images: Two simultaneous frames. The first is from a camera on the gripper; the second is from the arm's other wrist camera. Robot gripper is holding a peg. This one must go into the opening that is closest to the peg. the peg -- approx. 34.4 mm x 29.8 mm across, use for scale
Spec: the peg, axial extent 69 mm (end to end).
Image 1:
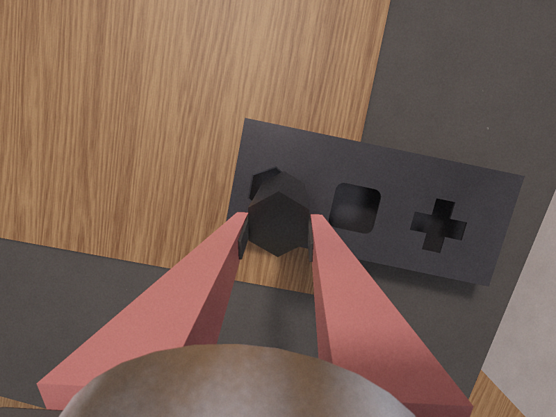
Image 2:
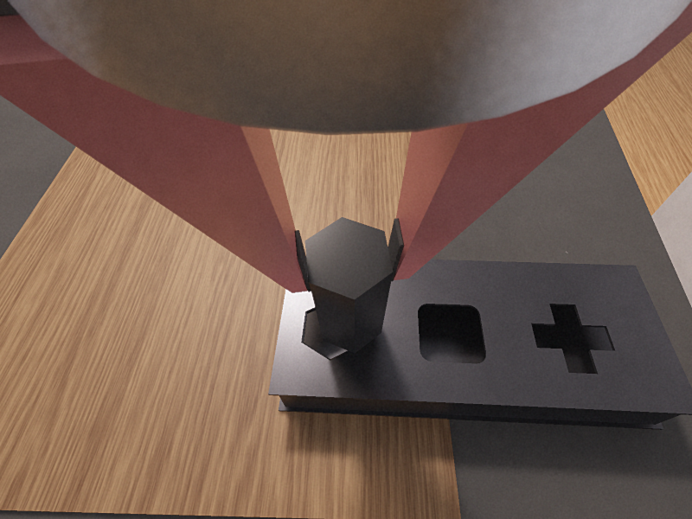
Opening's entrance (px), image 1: (271, 191)
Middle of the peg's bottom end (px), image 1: (283, 195)
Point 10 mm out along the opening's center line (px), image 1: (270, 192)
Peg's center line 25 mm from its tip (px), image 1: (281, 203)
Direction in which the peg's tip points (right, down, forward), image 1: [0.05, -0.27, 0.96]
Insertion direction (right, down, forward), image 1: [0.03, -0.15, 0.99]
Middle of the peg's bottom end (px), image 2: (350, 320)
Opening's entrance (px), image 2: (332, 327)
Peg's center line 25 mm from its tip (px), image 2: (349, 302)
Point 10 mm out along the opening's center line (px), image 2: (331, 319)
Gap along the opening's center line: 9 mm
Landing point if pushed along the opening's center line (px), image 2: (350, 328)
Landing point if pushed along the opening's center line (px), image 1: (283, 194)
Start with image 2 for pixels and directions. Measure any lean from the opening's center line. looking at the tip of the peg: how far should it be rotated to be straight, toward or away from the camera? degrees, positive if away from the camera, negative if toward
-7.5°
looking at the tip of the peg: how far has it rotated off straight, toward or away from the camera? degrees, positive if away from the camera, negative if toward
+7.5°
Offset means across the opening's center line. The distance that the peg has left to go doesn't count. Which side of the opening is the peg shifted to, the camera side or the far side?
The camera side, 2 mm.
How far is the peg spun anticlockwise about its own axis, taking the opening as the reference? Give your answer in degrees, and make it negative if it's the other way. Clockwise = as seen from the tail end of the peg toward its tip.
+10.5
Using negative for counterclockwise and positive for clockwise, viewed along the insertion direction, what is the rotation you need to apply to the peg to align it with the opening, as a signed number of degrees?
+10.5°
